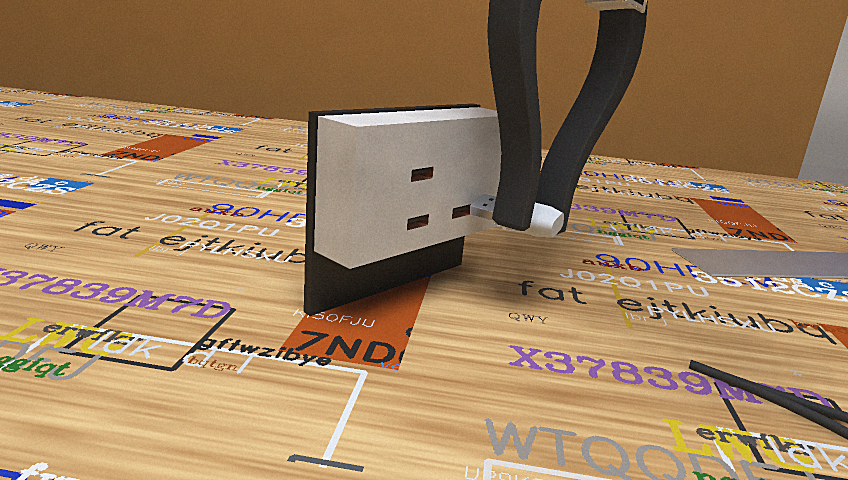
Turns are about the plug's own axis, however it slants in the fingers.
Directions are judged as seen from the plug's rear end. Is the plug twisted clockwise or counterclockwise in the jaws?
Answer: counterclockwise
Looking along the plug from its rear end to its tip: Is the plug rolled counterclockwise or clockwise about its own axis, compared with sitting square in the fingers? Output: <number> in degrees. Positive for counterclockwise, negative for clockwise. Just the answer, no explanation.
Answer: 28.7
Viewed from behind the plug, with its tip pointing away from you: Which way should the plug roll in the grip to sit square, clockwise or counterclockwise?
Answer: clockwise
